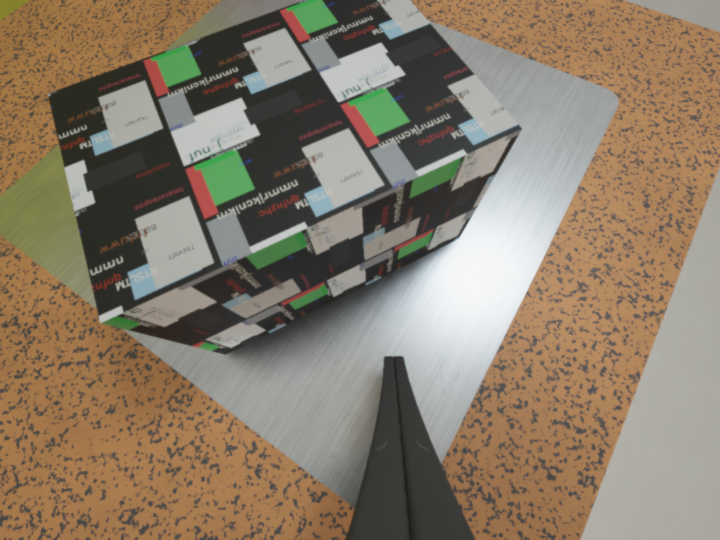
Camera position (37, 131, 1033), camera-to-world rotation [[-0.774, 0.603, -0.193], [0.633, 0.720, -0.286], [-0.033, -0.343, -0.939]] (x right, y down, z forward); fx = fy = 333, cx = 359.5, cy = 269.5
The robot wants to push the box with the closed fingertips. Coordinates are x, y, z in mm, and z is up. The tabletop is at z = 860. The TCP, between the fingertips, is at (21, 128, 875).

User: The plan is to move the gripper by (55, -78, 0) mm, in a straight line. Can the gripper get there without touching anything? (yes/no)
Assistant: no

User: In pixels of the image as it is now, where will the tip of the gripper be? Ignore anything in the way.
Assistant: (204, 310)

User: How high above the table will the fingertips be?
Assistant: 15 mm

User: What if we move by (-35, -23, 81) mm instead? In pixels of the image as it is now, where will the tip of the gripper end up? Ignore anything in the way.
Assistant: (451, 186)

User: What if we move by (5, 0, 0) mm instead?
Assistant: (384, 370)

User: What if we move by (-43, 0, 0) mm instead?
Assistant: (460, 304)

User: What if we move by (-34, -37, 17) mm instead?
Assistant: (398, 247)
